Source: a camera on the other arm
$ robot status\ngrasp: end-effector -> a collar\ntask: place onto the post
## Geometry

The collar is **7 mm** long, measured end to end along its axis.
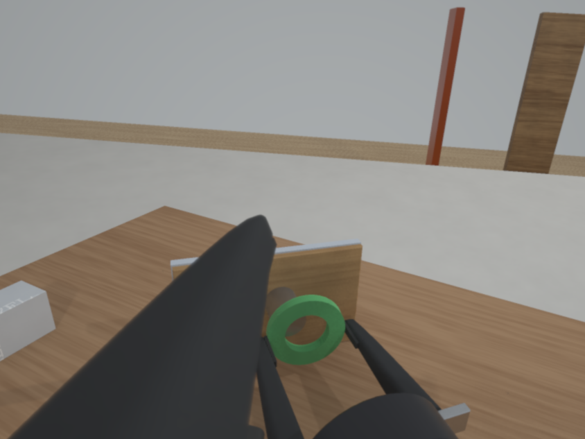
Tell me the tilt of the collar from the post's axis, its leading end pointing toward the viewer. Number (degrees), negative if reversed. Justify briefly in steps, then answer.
If it were straight, the collar would be seen about 42° from end-on
It's seen about 41° from end-on
Its tail end leans 42 - 41 = 1° toward the viewer, so its leading end points away from the viewer
Answer: -1
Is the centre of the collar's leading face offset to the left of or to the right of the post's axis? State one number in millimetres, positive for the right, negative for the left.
8.0
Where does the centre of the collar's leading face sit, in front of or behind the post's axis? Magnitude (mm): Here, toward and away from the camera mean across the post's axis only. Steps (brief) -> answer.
Leading end at (304, 327), post at (289, 322)
Gap along the axis ≈ 2.2 mm
Pushed straight on, it lands at (304, 325)
Its miss has a component of 8.8 px away from the viewer
Scale that way ≈ 1.11 px/mm
Offset = 8.8 / 1.11 = 7.9 mm
Answer: 7.9 mm behind
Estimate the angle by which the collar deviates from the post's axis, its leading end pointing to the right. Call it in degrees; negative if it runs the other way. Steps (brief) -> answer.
Leading end at (304, 327)
10 mm back along its center line: (308, 336)
If it were straight, that would be at (309, 336)
The difference has a component of 1.1 px to the left
At about 1.51 px/mm, that's 1.1 / 1.51 = 0.7 mm
Its tail end leans asin(0.7 / 10) = 4° that way, so its leading end points to the right
Answer: 4
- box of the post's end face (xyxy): [273, 308, 306, 336]
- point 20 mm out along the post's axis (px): (298, 341)
